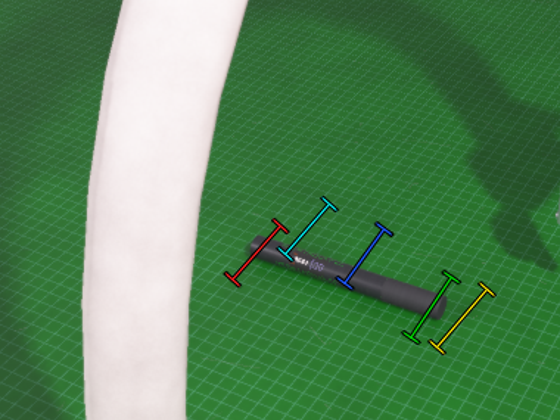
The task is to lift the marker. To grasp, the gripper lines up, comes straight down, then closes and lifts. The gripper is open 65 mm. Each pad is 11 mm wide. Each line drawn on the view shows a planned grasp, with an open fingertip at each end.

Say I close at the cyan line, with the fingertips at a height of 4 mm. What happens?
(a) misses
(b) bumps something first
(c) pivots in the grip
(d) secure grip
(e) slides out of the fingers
b
